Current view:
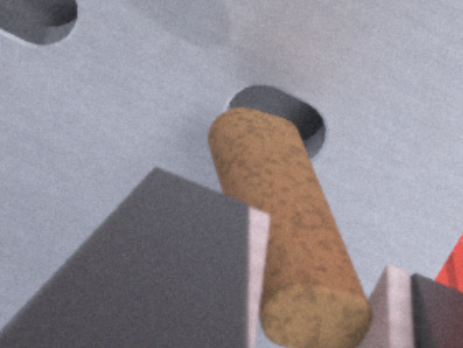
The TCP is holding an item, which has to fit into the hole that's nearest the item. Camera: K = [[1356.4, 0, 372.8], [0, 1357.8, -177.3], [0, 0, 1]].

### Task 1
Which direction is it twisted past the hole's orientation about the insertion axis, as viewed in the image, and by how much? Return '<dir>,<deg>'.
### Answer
counterclockwise,4

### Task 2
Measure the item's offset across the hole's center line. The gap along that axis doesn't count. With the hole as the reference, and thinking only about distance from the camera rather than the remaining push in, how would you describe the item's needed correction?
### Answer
Further from the camera

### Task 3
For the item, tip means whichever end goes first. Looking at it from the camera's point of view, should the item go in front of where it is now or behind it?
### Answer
behind

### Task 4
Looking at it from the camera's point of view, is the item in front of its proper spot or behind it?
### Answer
front

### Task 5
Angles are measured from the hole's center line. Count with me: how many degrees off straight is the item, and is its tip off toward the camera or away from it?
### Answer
6 degrees, toward the camera.

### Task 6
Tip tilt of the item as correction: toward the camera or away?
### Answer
As correction, the tip should be tilted 6° away from the camera.

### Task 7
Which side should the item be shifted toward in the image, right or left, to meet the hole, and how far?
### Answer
Right, 1.9 mm

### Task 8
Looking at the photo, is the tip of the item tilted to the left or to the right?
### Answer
To the left.

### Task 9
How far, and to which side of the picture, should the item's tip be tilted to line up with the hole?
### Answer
14° to the right
